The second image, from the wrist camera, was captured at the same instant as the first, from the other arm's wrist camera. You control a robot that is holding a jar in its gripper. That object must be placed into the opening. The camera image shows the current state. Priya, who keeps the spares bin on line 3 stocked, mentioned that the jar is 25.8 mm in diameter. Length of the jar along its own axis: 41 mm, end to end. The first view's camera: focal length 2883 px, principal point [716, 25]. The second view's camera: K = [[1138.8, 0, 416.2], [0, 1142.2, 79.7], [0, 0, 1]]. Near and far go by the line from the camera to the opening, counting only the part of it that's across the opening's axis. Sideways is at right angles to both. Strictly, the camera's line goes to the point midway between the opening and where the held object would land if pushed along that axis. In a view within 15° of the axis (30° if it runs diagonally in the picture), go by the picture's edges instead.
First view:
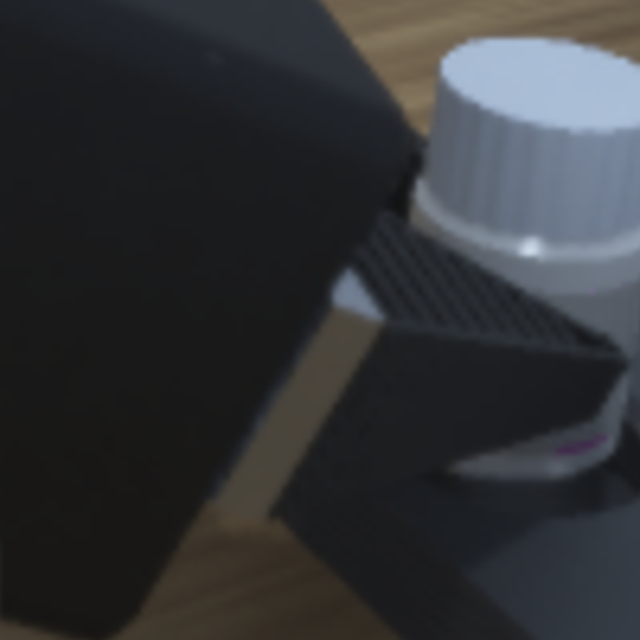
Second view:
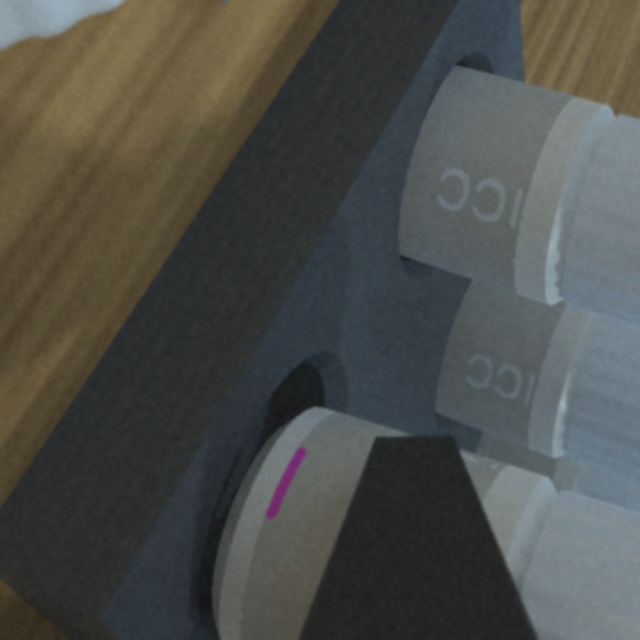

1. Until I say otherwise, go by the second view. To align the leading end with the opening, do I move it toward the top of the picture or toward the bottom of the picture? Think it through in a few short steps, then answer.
Leading end at [267, 525], opening at [280, 491]
Gap along the axis ≈ 0.9 mm
Pushed straight in, it lands at [259, 522]
Its miss has a component of 36.9 px toward the bottom of the picture
Scale that way ≈ 10.13 px/mm
Offset = 36.9 / 10.13 = 3.6 mm
So: up

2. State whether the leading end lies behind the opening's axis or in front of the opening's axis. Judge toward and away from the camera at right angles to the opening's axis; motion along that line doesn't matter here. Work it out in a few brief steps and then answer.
The second view: leading end at [267, 525], opening at [280, 491]
The first view: leading end at [498, 432], opening at [534, 436]
Let g be the gap along the axis, d the offset away from the second view's camera, and s the offset downward in the second view
s ≈ 3.6 mm
In the second view it looks 0.1 mm out along the axis: 0.94 g + 0.34 d - 0.01 s = 0.1
In the first view it looks -3.9 mm across the axis (right is positive): 0.81 d - 0.59 s = -3.9
Solving: g = 0.9 mm, d = -2.2 mm
So: in front
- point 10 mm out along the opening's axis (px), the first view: [545, 357]
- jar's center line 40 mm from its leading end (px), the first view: [555, 92]
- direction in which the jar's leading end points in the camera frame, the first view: [-0.17, 0.93, 0.34]
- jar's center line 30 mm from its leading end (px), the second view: [543, 622]
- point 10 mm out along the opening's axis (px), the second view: [362, 526]
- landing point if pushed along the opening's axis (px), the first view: [497, 439]

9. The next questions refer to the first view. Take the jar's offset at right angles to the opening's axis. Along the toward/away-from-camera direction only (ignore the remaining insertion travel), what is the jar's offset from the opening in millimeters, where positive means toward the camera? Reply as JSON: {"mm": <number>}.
{"mm": 1.6}

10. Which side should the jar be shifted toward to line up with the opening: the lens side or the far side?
the far side

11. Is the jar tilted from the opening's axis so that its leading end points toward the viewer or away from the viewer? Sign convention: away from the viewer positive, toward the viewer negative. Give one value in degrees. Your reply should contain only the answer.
-4

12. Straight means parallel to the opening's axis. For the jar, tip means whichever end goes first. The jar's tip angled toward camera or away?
toward
